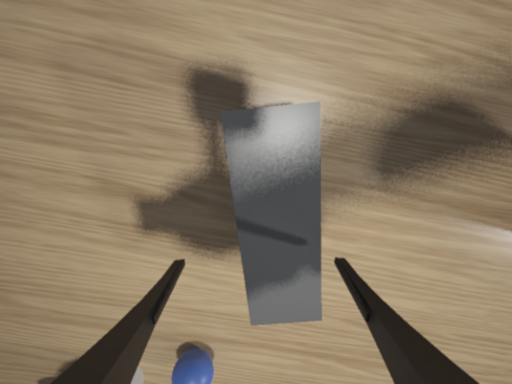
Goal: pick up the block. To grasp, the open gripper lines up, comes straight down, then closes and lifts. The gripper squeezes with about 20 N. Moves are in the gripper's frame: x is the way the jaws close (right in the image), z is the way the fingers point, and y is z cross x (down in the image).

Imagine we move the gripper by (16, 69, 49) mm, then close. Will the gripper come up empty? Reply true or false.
true

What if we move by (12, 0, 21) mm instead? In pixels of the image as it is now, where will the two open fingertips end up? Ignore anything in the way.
(211, 243) and (341, 241)

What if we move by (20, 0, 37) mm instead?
(225, 232) and (344, 230)

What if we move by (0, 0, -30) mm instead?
(166, 298) and (353, 296)

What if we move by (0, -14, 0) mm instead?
(182, 242) and (336, 240)

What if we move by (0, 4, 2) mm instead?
(187, 264) and (332, 262)

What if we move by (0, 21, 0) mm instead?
(189, 288) and (331, 287)

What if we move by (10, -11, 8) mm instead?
(202, 238) and (346, 236)
